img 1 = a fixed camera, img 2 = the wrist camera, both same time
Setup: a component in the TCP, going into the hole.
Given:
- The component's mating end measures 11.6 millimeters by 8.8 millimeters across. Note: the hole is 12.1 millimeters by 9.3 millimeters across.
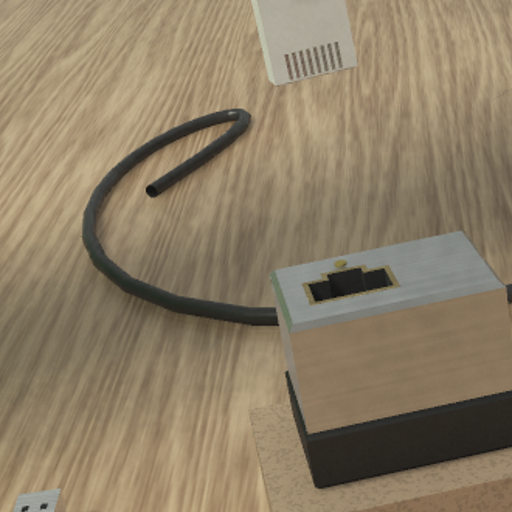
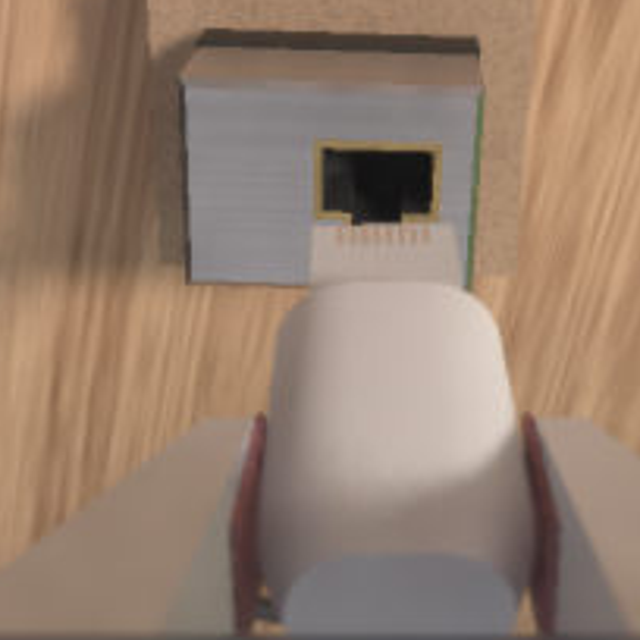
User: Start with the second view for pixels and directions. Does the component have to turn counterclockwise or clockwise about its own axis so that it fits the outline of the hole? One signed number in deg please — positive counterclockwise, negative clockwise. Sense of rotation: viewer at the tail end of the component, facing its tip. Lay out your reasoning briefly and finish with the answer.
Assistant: Across its tip, its midline runs from (314, 260) to (451, 258)
Matched to the hole, that would run from (313, 258) to (451, 260)
So it's rolled about 2° counterclockwise
Answer: -2

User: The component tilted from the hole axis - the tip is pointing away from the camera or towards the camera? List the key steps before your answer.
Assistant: If it were straight, the component would be seen about 19° from end-on
It's seen about 26° from end-on
Its tail end leans 26 - 19 = 7° away from the camera, so its tip points towards the camera
Answer: Towards

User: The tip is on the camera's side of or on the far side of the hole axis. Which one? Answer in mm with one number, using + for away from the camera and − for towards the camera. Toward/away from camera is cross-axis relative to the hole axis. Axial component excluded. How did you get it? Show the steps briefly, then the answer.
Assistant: The second view: tip at (382, 259), hole at (377, 181)
The first view: tip at (313, 74), hole at (350, 285)
Let g be the gap along the axis, d the offset away from the second view's camera, and s the offset to the right in the second view
s ≈ 0.8 mm
In the second view it looks 6.4 mm out along the axis: 0.27 g + 0.96 d - 0.01 s = 6.4
In the first view it looks 29.6 mm out along the axis: 0.92 g + 0.4 d - 0.04 s = 29.6
Solving: g = 33.4 mm, d = -2.7 mm
Answer: -2.7

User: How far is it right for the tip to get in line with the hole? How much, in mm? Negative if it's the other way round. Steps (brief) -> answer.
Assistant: Tip at (382, 259), hole at (377, 181)
Gap along the axis ≈ 33.6 mm
Pushed straight in, it lands at (385, 155)
Its miss has a component of 7.4 px right
Scale that way ≈ 9.3 px/mm
Offset = 7.4 / 9.3 = 0.8 mm
Answer: -0.8

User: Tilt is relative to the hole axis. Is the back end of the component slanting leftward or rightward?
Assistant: It slants rightward.

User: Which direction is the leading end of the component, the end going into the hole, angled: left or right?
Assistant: left
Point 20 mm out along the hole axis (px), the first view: (330, 160)
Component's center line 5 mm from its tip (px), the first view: (305, 38)
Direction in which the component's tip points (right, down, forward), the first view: [0.22, 0.91, 0.35]
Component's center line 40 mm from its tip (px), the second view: (397, 559)
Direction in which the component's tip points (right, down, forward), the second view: [-0.01, -0.55, 0.83]
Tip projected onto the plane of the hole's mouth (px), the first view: (348, 293)

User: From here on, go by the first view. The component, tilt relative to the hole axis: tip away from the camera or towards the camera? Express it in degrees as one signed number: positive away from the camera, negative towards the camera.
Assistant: -6

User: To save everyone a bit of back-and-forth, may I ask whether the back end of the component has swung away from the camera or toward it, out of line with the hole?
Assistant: Away

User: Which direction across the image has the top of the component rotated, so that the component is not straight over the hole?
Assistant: Left
